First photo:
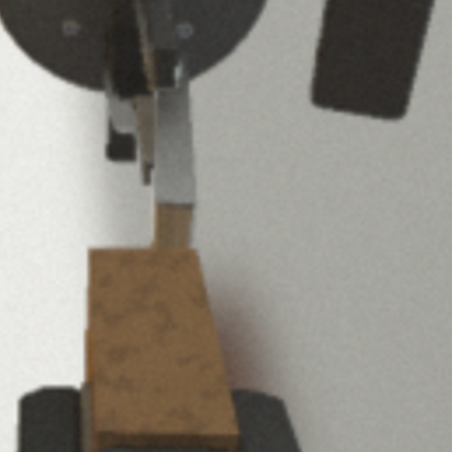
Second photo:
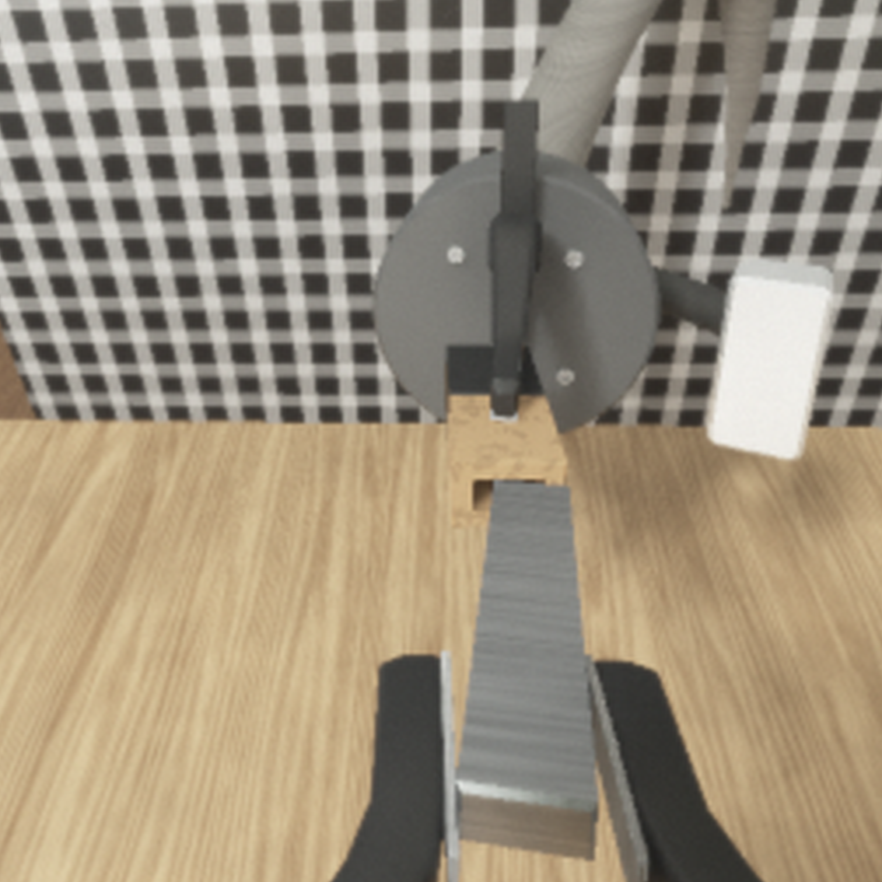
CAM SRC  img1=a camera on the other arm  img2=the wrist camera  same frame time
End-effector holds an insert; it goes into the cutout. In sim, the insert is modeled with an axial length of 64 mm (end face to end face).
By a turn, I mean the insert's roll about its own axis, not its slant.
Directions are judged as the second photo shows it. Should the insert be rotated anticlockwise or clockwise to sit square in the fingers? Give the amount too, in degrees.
Anticlockwise, 1°
